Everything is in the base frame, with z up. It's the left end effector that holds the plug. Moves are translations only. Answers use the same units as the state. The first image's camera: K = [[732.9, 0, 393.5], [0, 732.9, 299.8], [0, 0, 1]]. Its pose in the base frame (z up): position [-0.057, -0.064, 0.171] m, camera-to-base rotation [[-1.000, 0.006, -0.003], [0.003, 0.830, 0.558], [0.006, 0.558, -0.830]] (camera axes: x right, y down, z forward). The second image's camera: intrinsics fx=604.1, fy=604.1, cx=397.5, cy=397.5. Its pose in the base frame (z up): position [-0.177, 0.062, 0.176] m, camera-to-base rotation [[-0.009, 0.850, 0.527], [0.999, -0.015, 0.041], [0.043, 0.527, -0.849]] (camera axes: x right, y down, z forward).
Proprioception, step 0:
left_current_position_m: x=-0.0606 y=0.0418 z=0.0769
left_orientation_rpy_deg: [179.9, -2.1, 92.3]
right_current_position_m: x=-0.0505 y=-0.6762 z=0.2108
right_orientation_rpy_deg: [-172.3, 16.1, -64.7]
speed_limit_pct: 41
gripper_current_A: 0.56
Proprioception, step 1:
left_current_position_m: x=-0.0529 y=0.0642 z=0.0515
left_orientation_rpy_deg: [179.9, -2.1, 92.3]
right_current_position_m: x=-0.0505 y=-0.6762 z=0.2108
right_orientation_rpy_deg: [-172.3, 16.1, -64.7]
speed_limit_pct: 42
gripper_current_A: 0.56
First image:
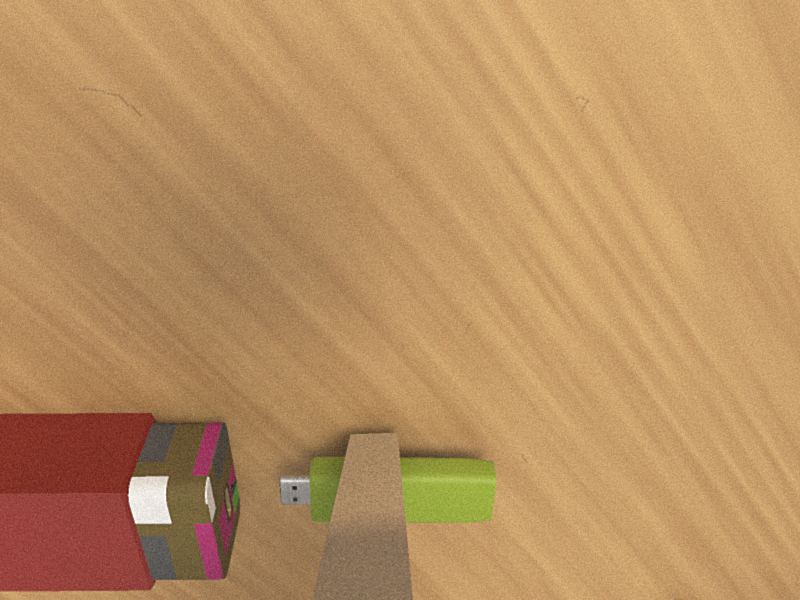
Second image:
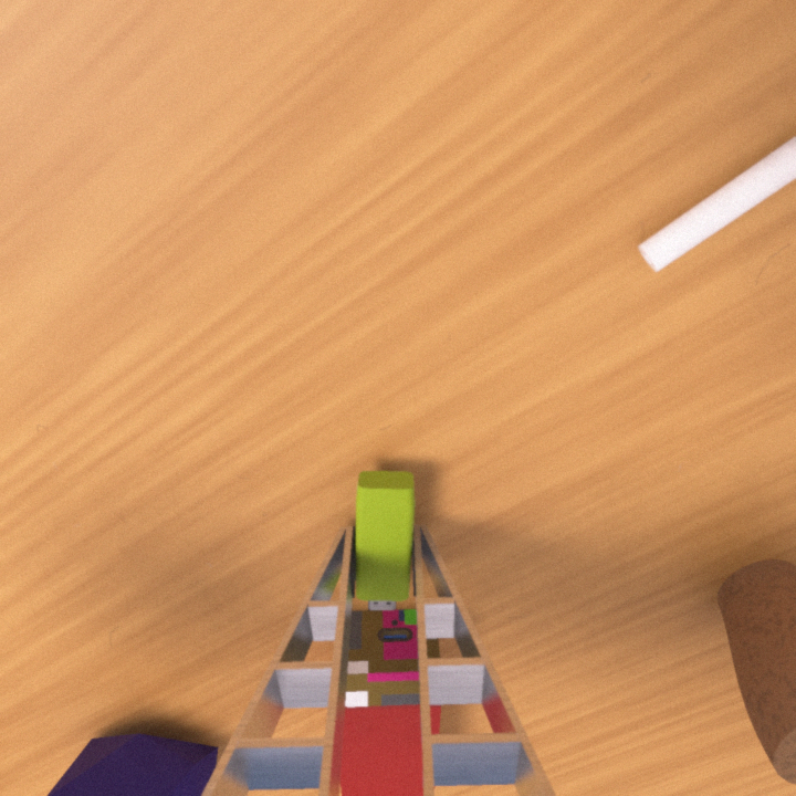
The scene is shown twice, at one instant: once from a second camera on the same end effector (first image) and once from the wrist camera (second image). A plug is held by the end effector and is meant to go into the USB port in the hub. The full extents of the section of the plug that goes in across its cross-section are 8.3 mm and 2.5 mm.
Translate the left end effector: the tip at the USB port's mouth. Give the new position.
x=-0.0405 y=0.0682 z=0.0517
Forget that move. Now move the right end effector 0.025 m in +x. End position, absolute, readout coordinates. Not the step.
x=-0.0255 y=-0.6762 z=0.2108
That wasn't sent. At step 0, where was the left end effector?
x=-0.0606 y=0.0418 z=0.0769
